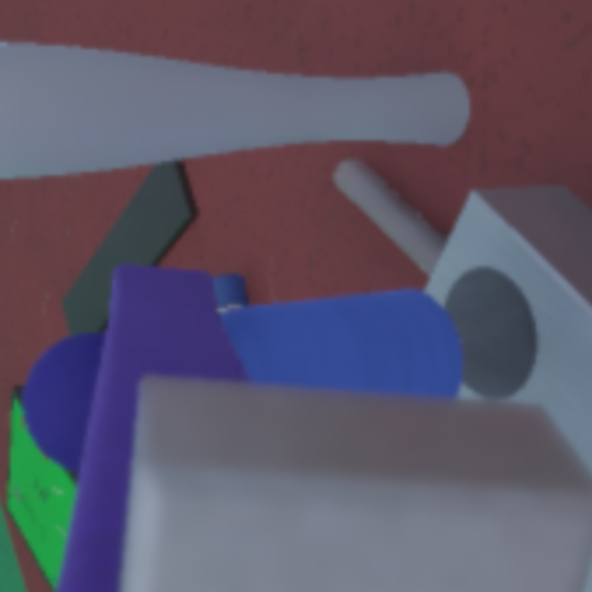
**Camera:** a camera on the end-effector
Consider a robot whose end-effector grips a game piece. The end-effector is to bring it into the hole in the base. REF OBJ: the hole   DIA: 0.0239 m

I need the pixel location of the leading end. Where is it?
(419, 355)
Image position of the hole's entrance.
(487, 333)
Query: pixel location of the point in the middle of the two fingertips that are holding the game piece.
(153, 374)
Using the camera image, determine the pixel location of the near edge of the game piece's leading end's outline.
(461, 349)
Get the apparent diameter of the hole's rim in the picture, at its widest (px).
135
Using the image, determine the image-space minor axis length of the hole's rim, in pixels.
93
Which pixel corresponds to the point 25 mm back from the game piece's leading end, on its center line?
(297, 372)
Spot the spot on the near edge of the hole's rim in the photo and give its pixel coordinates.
(536, 326)
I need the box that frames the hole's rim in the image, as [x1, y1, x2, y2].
[442, 266, 537, 399]
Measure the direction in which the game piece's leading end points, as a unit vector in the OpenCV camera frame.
[0.89, -0.07, 0.45]
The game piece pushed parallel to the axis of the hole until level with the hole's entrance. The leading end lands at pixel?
(483, 346)
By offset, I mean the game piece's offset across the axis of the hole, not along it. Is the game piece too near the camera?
No
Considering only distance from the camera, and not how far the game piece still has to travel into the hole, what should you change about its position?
Move it closer to the camera
